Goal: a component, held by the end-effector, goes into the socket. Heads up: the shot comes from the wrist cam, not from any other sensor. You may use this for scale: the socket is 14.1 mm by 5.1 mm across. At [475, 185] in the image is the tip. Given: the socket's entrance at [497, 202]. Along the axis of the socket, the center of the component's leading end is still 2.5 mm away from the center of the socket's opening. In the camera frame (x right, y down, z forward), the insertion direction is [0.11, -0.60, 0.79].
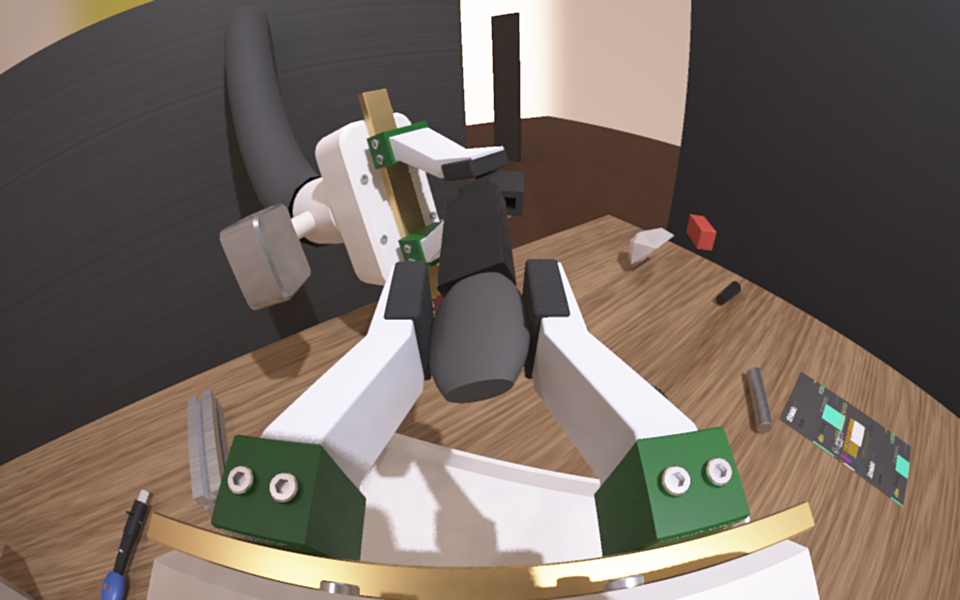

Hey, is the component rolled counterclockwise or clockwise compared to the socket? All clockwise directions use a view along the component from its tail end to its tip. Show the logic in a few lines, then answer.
Across its tip, its midline runs from [461, 191] to [489, 179]
Matched to the socket, that would run from [459, 185] to [490, 184]
So it's rolled about 25° counterclockwise
Final answer: Counterclockwise
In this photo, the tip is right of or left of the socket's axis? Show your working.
Tip at [475, 185], socket at [497, 202]
Gap along the axis ≈ 2.5 mm
Pushed straight in, it lands at [475, 182]
Its miss has a component of 26.0 px left
Scale that way ≈ 2.61 px/mm
Offset = 26.0 / 2.61 = 10.0 mm
Final answer: Left
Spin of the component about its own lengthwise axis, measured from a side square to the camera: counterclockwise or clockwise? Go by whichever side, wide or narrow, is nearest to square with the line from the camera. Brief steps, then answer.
Across its tip, its midline runs from [461, 191] to [489, 179]
Square to the camera, that would run from [459, 185] to [490, 184]
So it's rolled about 25° counterclockwise
Final answer: Counterclockwise
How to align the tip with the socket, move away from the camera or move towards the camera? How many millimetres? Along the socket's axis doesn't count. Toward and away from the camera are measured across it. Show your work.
Tip at [475, 185], socket at [497, 202]
Gap along the axis ≈ 2.5 mm
Pushed straight in, it lands at [475, 182]
Its miss has a component of 14.3 px towards the camera
Scale that way ≈ 2.4 px/mm
Offset = 14.3 / 2.4 = 6.0 mm
Final answer: Away, 6.0 mm
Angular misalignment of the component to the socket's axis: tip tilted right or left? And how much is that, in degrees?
Left, 8 degrees
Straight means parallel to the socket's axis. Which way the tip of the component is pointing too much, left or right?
It points too much to the left.
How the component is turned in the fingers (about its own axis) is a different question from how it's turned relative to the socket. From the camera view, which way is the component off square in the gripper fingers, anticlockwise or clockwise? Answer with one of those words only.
anticlockwise
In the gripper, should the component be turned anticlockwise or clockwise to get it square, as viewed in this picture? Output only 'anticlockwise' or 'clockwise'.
clockwise
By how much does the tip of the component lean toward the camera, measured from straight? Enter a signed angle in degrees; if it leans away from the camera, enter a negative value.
6°
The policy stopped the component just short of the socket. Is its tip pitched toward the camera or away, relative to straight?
Its tip is pitched toward the camera.
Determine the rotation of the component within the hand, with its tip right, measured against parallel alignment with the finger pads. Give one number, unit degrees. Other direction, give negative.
0
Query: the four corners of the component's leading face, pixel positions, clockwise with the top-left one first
[459, 187], [487, 175], [491, 182], [462, 194]
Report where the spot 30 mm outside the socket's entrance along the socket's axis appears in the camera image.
[491, 238]
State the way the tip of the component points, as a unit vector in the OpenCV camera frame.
[-0.01, -0.70, 0.71]
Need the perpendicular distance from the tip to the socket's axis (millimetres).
11.6 mm
